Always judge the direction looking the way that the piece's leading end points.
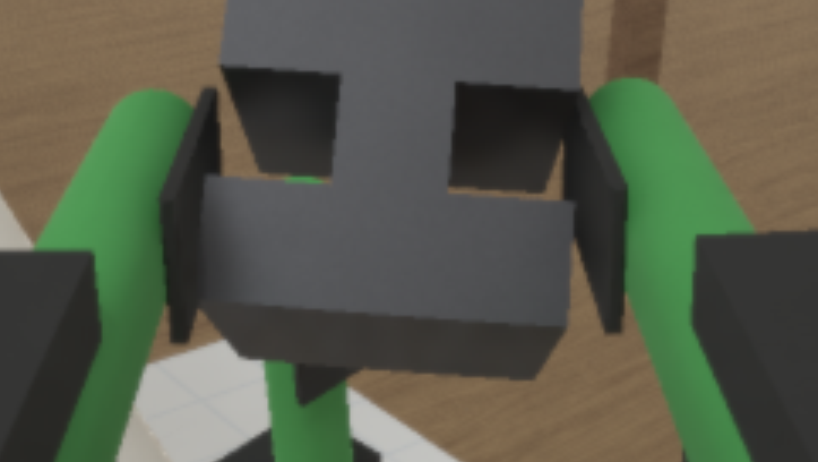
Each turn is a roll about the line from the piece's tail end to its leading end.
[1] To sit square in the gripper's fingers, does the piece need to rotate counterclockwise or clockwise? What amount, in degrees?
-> counterclockwise, 6°
